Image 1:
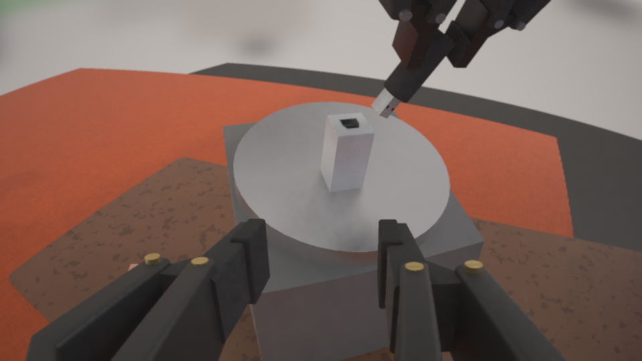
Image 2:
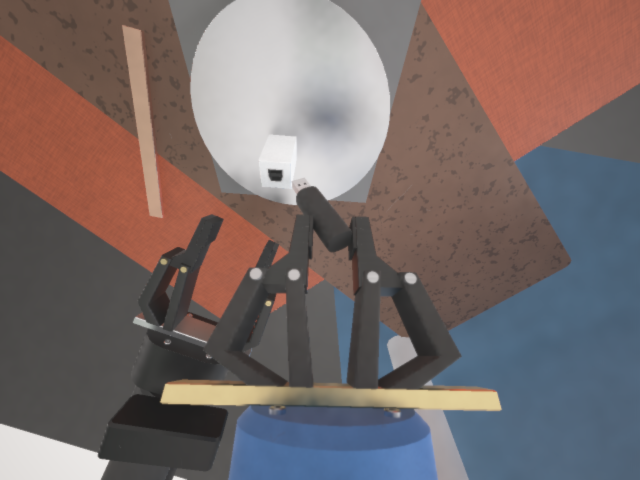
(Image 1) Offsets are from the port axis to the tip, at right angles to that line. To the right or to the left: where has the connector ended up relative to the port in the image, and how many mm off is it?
To the right, 13 mm

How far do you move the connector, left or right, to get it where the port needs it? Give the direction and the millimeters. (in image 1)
13 mm left

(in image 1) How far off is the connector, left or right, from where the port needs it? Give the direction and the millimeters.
13 mm right

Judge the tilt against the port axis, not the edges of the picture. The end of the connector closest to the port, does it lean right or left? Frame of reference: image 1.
It leans left.

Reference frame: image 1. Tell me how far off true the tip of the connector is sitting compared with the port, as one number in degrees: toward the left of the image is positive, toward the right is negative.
26°

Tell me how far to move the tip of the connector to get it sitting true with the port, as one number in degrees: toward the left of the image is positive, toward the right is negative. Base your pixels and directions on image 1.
-26°

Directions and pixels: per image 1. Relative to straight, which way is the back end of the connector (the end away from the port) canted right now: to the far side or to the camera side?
Far side

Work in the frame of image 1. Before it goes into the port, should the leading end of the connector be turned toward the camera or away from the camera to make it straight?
away

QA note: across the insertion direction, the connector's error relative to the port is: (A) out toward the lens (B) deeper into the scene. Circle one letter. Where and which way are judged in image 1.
B
